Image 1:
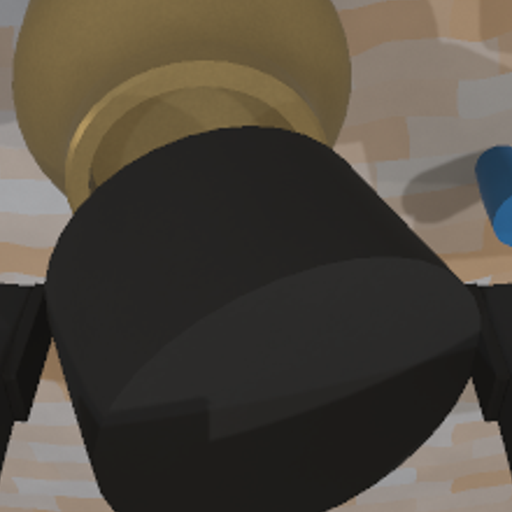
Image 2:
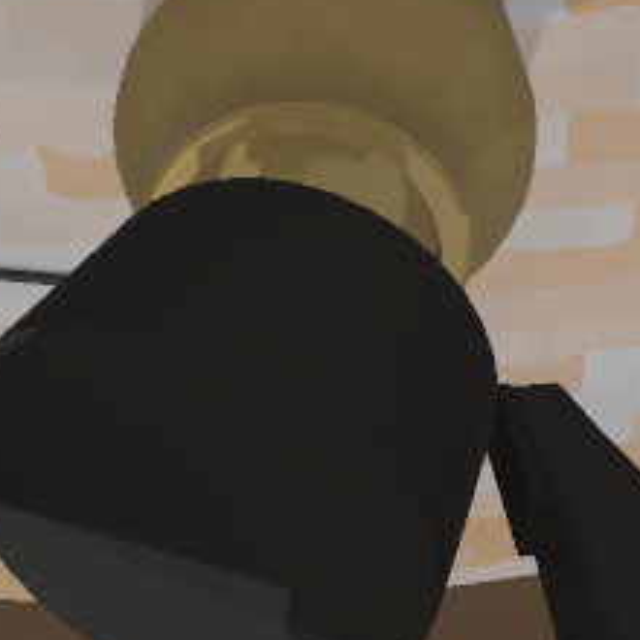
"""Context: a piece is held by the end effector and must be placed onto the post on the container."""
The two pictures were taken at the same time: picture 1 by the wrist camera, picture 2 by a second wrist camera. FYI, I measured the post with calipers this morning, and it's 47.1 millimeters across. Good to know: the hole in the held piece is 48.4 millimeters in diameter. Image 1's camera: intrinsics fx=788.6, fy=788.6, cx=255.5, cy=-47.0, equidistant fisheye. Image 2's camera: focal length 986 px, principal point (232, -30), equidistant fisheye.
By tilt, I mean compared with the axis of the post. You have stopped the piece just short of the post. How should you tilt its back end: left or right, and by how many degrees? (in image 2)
Right, 13°
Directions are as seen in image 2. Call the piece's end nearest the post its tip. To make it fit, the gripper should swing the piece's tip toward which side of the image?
Left
